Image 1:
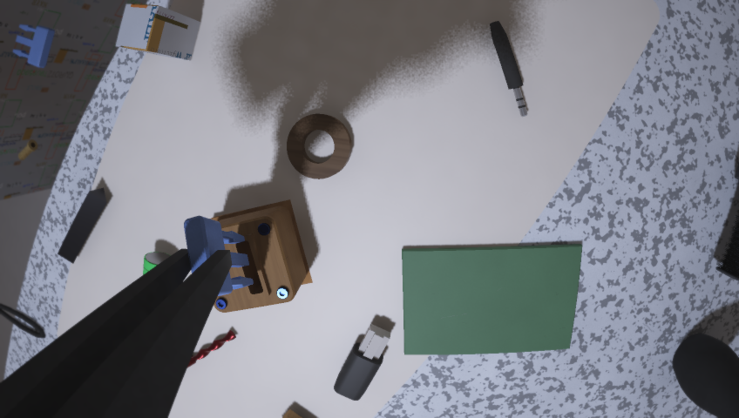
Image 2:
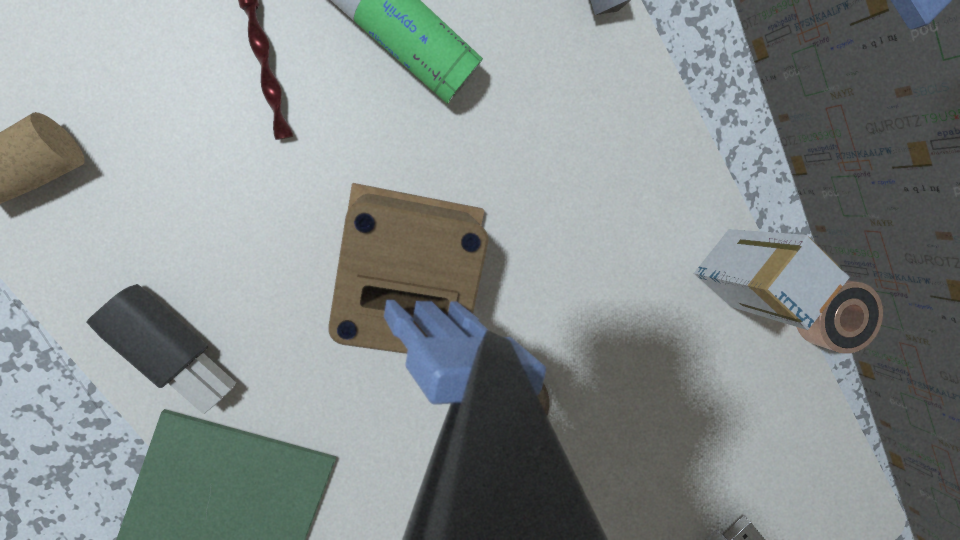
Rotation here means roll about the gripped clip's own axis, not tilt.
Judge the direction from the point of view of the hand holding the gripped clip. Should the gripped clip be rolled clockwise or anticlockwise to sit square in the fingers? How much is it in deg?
Clockwise, 14°
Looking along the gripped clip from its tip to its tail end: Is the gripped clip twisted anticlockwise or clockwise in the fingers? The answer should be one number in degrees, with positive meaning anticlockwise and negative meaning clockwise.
-14
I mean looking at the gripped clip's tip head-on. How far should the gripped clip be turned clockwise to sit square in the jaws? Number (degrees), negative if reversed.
-14
